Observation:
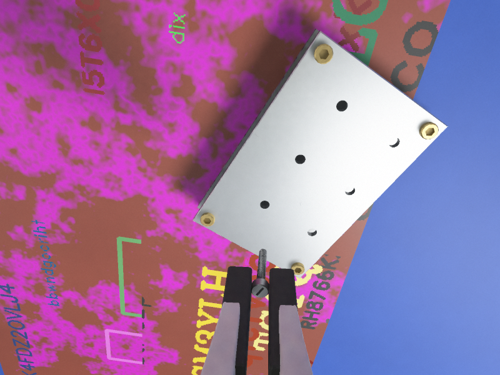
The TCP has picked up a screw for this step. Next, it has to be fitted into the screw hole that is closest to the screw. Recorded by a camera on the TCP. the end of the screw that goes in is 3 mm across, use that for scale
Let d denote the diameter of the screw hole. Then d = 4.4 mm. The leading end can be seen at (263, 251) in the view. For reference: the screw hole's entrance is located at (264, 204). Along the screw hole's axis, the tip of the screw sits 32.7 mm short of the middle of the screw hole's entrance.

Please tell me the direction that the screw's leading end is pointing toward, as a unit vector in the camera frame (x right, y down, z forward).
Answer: [0.09, -0.44, 0.89]
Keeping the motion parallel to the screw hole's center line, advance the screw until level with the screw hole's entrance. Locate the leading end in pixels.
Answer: (264, 206)
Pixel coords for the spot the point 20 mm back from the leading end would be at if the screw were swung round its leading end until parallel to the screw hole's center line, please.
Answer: (262, 291)
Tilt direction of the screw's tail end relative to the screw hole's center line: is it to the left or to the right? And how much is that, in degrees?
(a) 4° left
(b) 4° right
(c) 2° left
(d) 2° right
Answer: c
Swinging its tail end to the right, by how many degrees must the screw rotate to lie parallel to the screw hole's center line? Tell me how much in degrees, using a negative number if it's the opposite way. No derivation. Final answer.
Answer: +2
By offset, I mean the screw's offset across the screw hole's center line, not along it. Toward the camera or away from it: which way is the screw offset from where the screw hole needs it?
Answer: Away
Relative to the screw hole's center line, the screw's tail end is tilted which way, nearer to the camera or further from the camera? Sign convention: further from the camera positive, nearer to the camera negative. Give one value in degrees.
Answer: -1
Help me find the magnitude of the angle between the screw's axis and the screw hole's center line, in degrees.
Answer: 2°
